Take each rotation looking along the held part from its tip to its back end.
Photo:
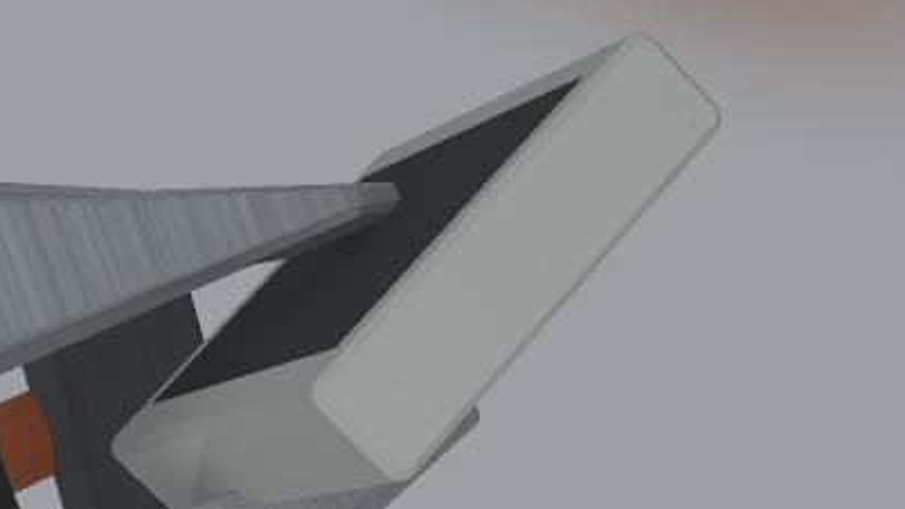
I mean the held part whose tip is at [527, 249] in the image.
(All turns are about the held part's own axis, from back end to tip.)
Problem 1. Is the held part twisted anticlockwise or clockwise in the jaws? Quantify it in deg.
anticlockwise, 28 degrees
